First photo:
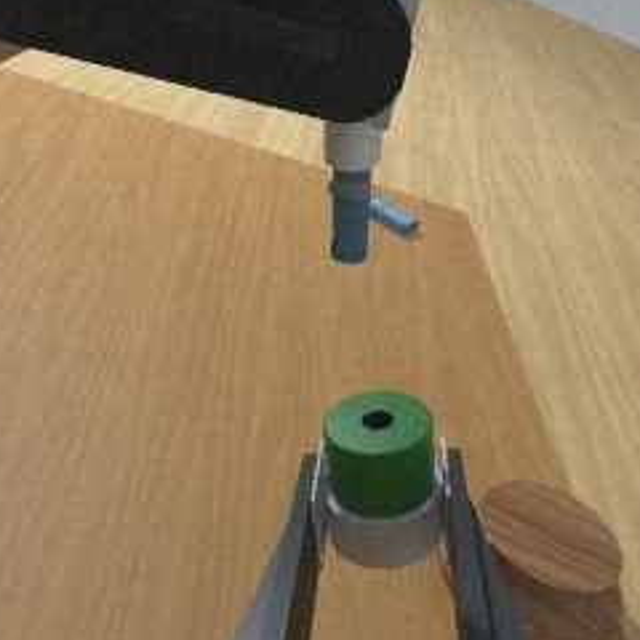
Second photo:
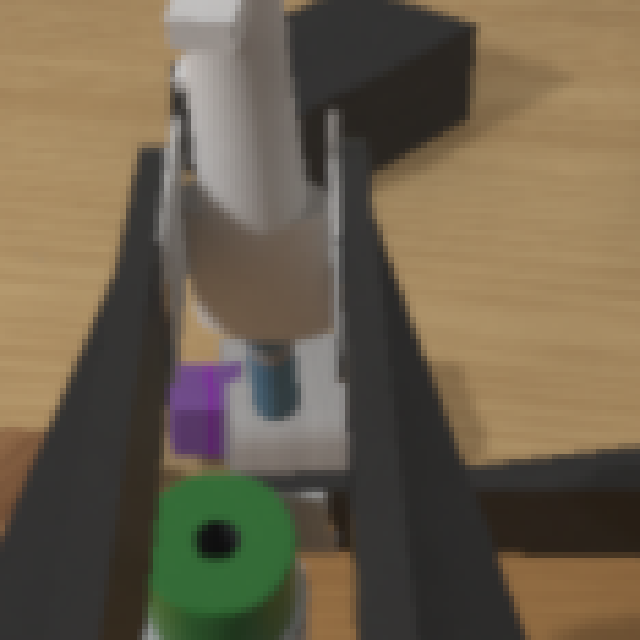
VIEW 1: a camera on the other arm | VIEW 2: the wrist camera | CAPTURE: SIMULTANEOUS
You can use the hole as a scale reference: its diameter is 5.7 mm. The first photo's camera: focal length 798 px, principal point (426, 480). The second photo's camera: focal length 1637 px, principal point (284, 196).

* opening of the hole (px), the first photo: (377, 420)
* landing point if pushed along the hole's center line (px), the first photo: (367, 447)
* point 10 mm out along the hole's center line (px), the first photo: (373, 370)
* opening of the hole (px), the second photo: (217, 540)
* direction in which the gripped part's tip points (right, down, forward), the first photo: [-0.09, 0.81, 0.57]
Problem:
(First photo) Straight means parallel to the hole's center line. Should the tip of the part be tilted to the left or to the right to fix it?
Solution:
The tip should be tilted to the right.
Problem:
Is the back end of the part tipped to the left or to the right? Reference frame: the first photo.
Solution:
right
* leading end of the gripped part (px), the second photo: (277, 403)
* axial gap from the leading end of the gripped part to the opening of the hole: 33.0 mm
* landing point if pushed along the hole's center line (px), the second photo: (279, 557)
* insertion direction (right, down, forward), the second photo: [0.01, 0.64, 0.76]
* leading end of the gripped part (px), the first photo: (349, 257)
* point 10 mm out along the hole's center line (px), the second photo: (213, 497)
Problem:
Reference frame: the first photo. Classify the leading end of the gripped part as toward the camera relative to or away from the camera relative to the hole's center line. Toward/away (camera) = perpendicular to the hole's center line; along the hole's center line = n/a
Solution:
toward
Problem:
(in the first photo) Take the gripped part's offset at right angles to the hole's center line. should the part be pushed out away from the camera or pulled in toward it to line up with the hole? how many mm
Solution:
pushed out away from the camera, 7.5 mm
